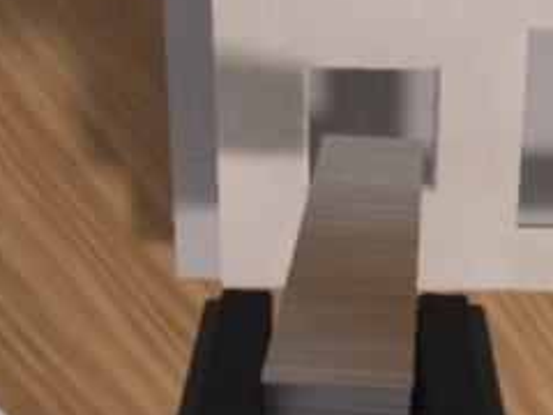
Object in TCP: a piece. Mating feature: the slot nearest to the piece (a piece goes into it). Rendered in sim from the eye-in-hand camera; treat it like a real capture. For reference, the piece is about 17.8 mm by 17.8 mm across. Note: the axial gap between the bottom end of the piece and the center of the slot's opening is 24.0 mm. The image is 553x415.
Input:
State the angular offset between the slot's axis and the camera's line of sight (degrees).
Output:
21°

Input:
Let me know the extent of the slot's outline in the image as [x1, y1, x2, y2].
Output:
[308, 69, 435, 188]

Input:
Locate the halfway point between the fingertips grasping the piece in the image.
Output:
(343, 354)

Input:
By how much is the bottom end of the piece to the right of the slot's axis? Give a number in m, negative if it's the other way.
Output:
-0.0001

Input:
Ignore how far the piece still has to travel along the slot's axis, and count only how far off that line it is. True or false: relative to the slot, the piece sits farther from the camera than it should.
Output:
True

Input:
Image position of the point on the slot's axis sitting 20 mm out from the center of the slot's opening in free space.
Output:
(372, 168)

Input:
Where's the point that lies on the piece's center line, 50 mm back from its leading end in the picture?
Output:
(350, 337)

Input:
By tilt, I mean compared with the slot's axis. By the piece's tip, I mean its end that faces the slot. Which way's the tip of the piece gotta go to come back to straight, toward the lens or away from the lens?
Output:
Away

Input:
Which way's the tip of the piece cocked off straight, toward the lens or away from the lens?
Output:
Toward

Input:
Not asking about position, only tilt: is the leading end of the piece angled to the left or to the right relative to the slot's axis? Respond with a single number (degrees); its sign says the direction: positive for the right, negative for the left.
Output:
4

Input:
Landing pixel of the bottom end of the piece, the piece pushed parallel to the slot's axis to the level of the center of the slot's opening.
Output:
(370, 134)

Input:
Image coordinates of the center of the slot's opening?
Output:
(370, 129)
